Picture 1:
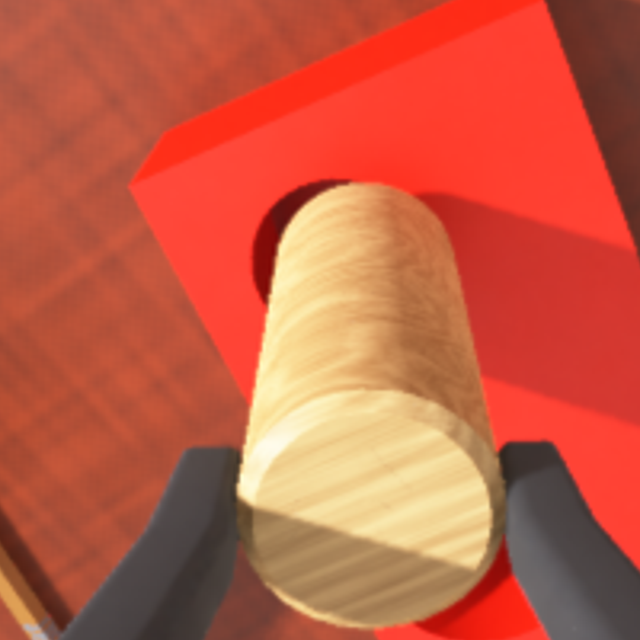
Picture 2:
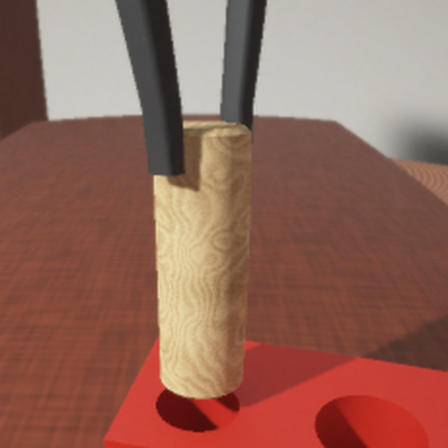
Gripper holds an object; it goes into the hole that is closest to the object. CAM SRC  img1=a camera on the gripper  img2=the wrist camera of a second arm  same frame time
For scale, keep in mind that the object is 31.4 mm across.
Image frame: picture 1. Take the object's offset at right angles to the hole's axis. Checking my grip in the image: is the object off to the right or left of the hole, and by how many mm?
Right, 4.9 mm

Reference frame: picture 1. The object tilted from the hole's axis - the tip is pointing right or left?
Left

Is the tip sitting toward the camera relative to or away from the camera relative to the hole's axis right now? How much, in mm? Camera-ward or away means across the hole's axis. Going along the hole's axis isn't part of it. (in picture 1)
3.1 mm toward

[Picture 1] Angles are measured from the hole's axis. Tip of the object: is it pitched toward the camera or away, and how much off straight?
Away, 3°

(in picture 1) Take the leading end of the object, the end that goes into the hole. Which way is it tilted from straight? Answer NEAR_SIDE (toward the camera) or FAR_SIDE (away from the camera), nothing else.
FAR_SIDE
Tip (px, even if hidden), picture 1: (366, 268)
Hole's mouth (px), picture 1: (338, 265)
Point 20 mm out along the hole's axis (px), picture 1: (331, 306)
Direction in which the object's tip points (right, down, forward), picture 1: [-0.04, -0.47, 0.88]
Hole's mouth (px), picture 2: (197, 404)
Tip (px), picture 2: (201, 379)
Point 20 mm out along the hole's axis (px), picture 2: (198, 361)
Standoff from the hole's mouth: 7.6 mm
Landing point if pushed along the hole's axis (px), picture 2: (201, 395)
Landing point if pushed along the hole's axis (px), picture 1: (367, 254)

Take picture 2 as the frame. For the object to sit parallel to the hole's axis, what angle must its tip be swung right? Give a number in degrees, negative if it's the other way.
0

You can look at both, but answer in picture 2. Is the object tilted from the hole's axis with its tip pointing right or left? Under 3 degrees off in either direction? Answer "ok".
ok
